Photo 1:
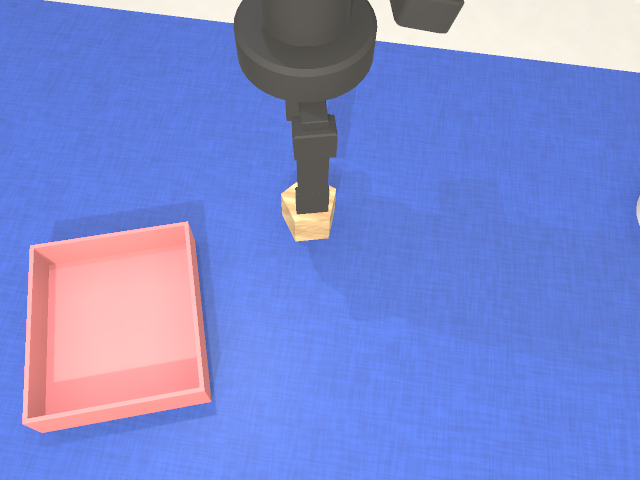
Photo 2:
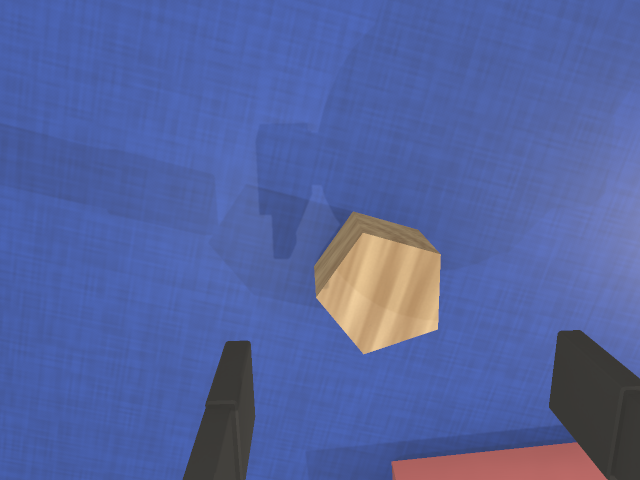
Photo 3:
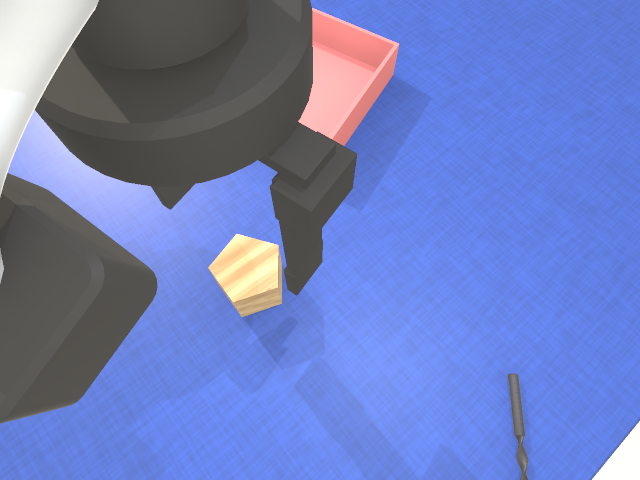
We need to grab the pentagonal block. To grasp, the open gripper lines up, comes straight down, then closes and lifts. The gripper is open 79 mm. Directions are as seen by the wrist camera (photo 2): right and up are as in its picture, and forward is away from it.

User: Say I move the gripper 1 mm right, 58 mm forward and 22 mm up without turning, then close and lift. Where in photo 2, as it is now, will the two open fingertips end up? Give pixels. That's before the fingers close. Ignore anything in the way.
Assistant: (276, 279) and (482, 273)

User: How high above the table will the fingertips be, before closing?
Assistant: 24 mm

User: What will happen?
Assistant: It's held firmly, and lifts cleanly.

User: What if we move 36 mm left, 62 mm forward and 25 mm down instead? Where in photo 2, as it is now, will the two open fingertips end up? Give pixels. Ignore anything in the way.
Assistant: (180, 399) and (384, 392)
